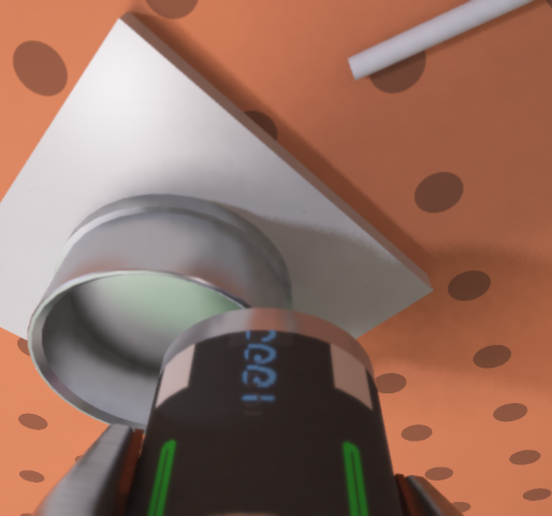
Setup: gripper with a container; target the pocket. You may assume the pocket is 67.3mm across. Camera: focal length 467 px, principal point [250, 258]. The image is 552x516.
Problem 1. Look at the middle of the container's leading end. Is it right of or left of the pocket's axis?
Right
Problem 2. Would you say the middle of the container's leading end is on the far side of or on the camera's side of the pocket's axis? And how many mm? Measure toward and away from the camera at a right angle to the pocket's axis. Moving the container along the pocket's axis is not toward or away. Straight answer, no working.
Camera's side, 6.6 mm
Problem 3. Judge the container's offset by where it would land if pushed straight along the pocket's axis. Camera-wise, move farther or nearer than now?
Farther
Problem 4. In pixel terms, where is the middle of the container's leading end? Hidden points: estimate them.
[266, 377]
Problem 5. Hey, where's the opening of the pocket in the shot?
[158, 368]
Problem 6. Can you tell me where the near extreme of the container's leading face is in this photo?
[284, 309]
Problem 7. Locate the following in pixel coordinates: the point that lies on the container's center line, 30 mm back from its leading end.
[263, 487]
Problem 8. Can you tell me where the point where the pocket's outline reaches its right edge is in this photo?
[273, 383]
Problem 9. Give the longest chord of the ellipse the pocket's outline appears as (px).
239 px
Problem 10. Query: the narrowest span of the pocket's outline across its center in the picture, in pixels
148 px
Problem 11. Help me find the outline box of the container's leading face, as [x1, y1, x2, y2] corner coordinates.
[170, 308, 364, 430]
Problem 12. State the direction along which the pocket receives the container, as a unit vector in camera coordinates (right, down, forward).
[0.05, -0.62, 0.78]
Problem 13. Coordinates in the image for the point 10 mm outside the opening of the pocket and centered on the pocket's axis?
[150, 398]
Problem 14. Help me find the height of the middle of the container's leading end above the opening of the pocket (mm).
3.5 mm
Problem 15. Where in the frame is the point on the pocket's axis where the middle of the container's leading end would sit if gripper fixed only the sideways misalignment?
[155, 378]
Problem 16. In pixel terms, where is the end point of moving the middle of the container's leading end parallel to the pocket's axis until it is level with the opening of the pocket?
[266, 367]
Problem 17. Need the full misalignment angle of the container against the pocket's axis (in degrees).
0 degrees
